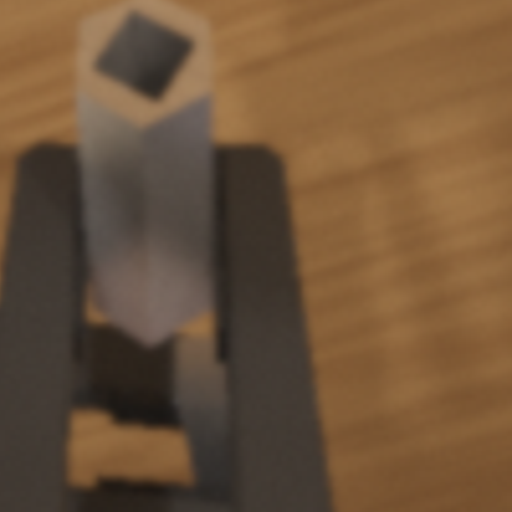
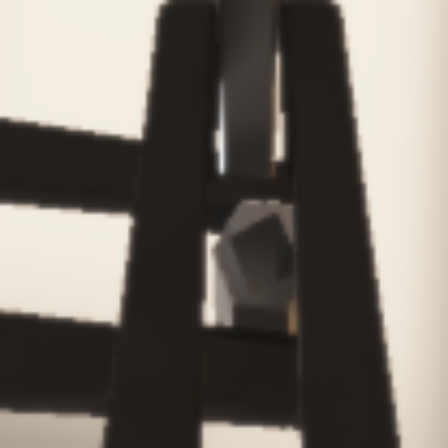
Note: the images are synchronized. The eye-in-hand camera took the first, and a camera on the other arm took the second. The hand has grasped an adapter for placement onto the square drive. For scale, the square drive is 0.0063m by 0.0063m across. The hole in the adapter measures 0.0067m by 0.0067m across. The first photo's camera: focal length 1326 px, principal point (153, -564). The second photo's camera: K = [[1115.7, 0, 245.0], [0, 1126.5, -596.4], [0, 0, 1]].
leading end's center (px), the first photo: (152, 275)
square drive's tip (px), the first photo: (209, 369)
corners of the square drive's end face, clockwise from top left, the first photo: (176, 336), (239, 333), (243, 403), (177, 407)
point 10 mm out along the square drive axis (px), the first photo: (199, 313)
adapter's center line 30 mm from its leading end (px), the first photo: (145, 74)
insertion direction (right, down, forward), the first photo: [0.11, 0.87, 0.48]
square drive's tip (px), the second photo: (248, 148)
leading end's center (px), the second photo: (264, 252)
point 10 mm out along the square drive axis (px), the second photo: (248, 200)
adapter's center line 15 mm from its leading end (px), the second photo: (264, 311)
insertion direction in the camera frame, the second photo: [0.00, -0.91, -0.41]
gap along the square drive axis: 12.4 mm
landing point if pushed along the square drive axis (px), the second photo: (266, 188)
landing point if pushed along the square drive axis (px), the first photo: (165, 344)
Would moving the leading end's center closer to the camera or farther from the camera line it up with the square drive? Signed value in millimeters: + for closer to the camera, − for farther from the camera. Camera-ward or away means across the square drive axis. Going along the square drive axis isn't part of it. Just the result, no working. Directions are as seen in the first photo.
+3.2
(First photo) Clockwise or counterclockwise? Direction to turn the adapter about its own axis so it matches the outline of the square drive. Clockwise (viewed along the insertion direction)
counterclockwise
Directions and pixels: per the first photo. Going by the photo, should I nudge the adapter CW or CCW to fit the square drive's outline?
Nudge it 31° CCW.
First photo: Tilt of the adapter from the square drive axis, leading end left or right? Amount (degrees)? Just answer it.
left, 5°
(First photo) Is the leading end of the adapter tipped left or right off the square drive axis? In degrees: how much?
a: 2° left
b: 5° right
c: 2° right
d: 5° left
d
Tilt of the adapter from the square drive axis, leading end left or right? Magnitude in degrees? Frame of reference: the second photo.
0°
